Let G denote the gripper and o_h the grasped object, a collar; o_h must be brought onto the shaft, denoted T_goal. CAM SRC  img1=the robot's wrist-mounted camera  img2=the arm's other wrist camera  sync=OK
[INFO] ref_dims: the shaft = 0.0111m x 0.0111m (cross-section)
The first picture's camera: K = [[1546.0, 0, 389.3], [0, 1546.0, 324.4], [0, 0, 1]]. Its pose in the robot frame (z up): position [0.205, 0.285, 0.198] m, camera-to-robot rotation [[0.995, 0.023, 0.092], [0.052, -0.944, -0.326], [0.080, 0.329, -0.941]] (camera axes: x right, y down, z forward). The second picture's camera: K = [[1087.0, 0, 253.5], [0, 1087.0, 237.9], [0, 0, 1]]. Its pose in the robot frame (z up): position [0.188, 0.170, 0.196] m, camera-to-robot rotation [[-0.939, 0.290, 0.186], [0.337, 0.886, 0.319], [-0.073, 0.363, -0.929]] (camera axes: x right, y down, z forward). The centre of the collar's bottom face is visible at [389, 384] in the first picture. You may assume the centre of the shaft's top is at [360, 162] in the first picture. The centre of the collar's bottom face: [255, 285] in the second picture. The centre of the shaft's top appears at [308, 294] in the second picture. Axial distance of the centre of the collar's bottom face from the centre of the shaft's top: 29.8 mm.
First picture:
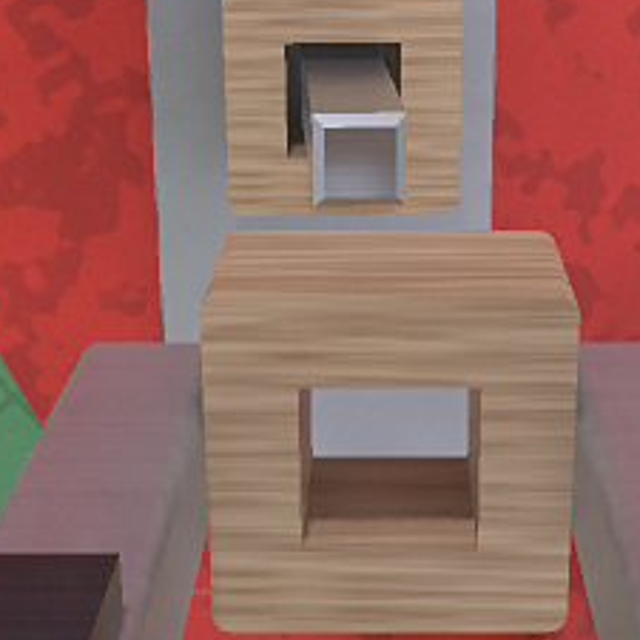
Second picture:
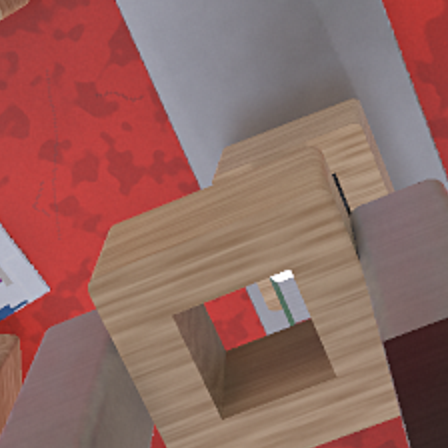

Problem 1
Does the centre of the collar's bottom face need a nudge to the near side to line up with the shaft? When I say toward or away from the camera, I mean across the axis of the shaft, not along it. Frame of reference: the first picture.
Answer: yes
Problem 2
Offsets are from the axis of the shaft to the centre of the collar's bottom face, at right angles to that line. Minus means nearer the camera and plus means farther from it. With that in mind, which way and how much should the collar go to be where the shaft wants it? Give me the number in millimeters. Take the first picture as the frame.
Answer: -16.3 mm
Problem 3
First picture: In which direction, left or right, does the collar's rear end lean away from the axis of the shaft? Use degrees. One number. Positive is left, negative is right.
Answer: 4
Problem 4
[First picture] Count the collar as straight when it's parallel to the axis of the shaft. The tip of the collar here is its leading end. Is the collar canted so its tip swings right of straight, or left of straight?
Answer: Right
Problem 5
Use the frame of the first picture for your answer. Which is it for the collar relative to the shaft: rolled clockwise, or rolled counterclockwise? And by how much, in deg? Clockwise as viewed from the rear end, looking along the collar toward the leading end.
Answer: 0°
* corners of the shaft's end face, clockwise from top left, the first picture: [324, 127], [396, 126], [396, 196], [325, 198]
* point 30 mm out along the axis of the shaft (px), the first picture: [379, 231]
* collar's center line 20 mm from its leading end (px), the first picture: [389, 465]
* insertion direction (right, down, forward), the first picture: [-0.08, -0.33, 0.94]
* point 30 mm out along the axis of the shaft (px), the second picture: [303, 376]
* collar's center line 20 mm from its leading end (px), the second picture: [255, 342]
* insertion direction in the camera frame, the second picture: [0.07, -0.36, 0.93]
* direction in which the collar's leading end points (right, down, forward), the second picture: [0.00, -0.33, 0.94]
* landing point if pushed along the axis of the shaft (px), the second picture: [267, 215]
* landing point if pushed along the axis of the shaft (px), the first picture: [370, 294]
